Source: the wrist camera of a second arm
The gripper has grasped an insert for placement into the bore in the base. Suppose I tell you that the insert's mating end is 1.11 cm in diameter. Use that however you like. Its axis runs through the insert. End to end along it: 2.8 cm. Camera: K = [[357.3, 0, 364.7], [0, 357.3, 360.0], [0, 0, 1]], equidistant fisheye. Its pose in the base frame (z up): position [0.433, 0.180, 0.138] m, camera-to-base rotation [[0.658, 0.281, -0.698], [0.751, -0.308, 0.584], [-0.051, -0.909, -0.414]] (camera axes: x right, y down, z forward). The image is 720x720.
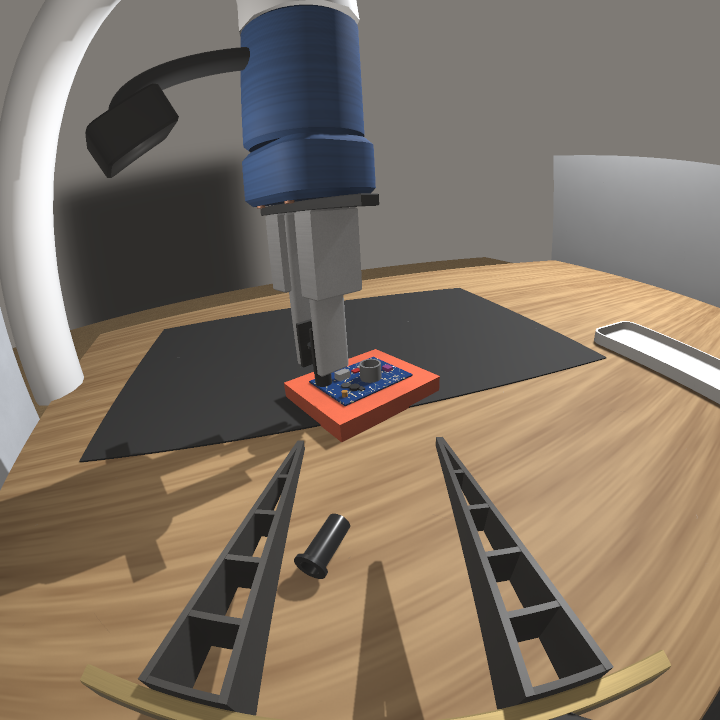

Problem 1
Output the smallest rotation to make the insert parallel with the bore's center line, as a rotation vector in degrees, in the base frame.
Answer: [0, 0, 0]
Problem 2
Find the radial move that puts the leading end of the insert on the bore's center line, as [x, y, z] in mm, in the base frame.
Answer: [-1.9, 43.0, 0.0]
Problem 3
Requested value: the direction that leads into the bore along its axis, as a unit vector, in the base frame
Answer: [0.00, 0.00, -1.00]
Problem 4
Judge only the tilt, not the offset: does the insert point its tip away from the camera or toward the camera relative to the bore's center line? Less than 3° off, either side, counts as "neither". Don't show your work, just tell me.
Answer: neither
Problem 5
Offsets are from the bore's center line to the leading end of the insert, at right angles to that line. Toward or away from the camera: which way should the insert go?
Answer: Away from the camera
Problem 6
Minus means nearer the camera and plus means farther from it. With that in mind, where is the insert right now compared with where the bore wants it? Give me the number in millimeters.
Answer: -27.3 mm
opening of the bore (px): [370, 363]
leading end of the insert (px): [323, 382]
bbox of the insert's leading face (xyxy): [315, 379, 332, 387]
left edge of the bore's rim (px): [361, 364]
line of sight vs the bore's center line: 65.0°
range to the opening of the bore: 26.3 cm
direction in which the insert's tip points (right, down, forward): [0.05, 0.91, 0.41]
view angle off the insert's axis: 62.5°
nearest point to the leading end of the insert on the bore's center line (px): [370, 362]
